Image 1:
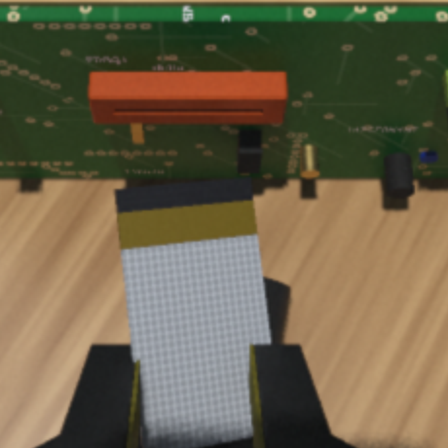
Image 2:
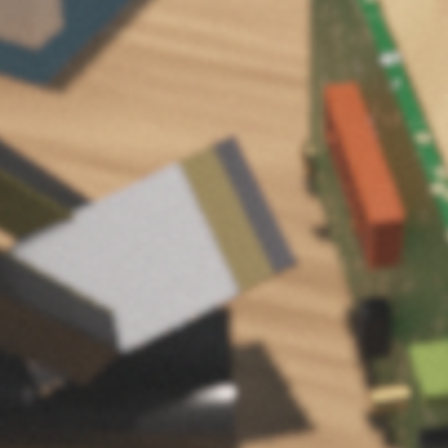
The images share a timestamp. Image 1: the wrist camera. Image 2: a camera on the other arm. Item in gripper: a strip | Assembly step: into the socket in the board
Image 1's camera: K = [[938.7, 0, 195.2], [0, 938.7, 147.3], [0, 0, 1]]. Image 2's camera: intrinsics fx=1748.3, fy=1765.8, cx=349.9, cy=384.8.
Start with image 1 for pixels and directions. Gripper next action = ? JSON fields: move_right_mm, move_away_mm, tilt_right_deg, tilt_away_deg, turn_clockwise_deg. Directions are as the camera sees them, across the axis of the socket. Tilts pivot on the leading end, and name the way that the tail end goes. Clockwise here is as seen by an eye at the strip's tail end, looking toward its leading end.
{"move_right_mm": 0.6, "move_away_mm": -3.0, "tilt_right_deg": -7, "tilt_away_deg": -19, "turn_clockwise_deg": -21}
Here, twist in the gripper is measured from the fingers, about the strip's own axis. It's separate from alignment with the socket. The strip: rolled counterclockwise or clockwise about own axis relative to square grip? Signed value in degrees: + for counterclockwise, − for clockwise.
-22
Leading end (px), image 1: (184, 183)
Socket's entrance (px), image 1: (188, 111)
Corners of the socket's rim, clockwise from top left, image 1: (114, 109), (261, 109), (261, 113), (115, 113)
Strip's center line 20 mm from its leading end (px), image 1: (197, 301)
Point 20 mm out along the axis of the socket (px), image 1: (187, 220)
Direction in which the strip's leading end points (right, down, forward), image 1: [-0.12, -0.99, 0.11]
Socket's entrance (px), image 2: (345, 176)
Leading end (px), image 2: (266, 198)
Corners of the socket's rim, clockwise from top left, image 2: (328, 122), (363, 225), (363, 233), (328, 129)
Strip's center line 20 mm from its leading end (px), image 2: (149, 256)
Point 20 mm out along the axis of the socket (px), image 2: (215, 191)
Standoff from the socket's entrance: 12 mm
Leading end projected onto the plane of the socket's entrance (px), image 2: (344, 188)
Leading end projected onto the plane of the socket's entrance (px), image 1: (184, 119)
